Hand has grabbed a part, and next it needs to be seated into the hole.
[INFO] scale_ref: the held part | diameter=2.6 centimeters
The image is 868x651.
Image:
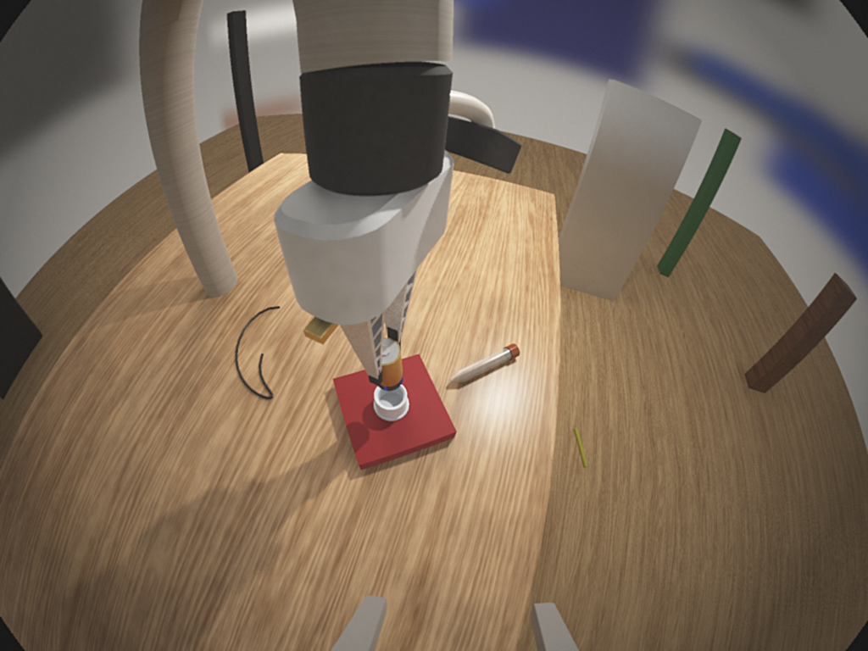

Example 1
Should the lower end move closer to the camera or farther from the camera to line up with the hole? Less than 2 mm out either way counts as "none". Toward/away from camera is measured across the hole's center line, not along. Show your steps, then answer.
Lower end at (389, 378), hole at (390, 395)
Gap along the axis ≈ 32.7 mm
Pushed straight in, it lands at (390, 395)
Its miss has a component of 0.0 px closer to the camera
Scale that way ≈ 0.86 px/mm
Offset = 0.0 / 0.86 = 0.0 mm
Answer: none
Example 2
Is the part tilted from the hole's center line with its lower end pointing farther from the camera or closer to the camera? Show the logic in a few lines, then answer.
If it were straight, the part would be seen about 31° from end-on
It's seen about 26° from end-on
Its tail end leans 31 - 26 = 5° closer to the camera, so its lower end points farther from the camera
Answer: farther
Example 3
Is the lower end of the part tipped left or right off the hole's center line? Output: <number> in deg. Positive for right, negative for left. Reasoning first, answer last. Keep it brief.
Lower end at (389, 378)
50 mm back along its center line: (384, 351)
If it were straight, that would be at (387, 346)
The difference has a component of 2.9 px left
At about 1.24 px/mm, that's 2.9 / 1.24 = 2.3 mm
Its tail end leans asin(2.3 / 50) = 3° that way, so its lower end points right
Answer: +3
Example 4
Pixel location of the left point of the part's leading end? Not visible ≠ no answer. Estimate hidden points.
(375, 379)
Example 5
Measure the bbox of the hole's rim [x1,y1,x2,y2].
[377, 383, 403, 406]
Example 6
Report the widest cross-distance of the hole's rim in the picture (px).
26 px
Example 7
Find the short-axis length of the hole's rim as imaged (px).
23 px
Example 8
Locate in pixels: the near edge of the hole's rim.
(391, 406)
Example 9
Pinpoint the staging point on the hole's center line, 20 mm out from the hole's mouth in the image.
(389, 385)
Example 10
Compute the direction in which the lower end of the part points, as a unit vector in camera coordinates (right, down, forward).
[-0.04, 0.57, 0.82]
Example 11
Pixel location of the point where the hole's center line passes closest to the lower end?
(389, 378)
